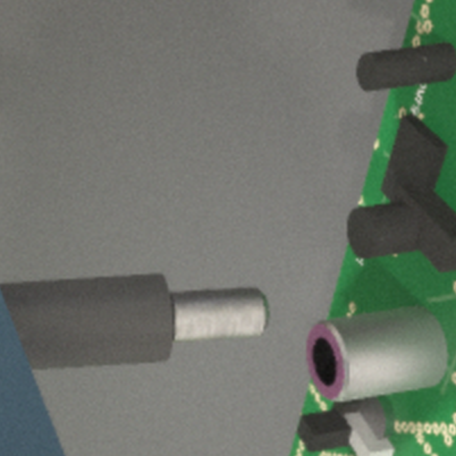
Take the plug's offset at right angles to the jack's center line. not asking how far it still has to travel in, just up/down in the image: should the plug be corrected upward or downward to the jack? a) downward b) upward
a
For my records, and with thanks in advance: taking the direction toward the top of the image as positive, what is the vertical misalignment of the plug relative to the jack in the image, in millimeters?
+7 mm
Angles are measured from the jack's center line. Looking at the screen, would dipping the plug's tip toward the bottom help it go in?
No
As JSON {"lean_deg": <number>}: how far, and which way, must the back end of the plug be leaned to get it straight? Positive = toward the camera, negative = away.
{"lean_deg": 5}
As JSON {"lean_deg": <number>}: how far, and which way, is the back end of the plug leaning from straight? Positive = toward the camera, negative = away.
{"lean_deg": -5}
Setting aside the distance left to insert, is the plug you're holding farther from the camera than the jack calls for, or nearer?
Nearer
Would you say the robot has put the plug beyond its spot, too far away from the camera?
No
